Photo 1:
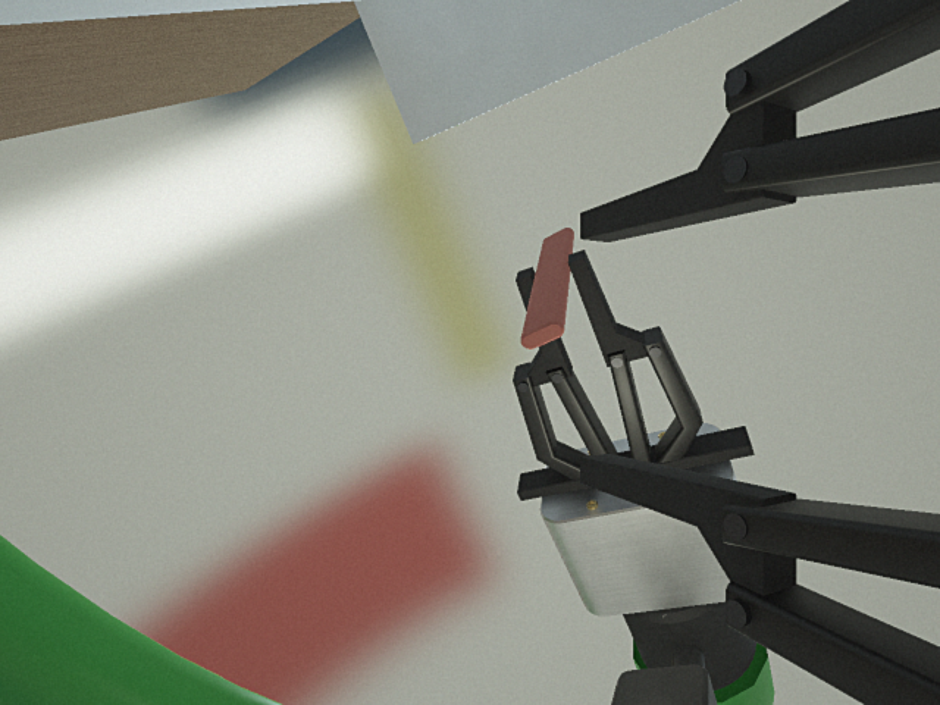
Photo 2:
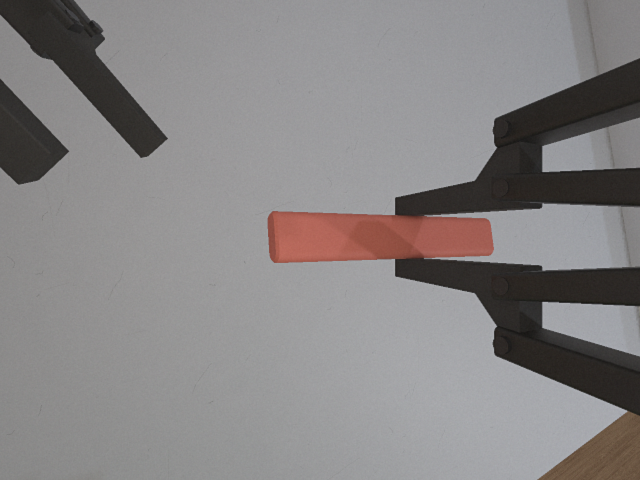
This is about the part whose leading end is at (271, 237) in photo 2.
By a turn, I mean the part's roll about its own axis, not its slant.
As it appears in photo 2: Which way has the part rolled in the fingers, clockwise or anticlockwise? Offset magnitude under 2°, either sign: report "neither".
anticlockwise

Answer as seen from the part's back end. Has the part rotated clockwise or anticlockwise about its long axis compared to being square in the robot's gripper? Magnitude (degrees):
clockwise, 8.9°
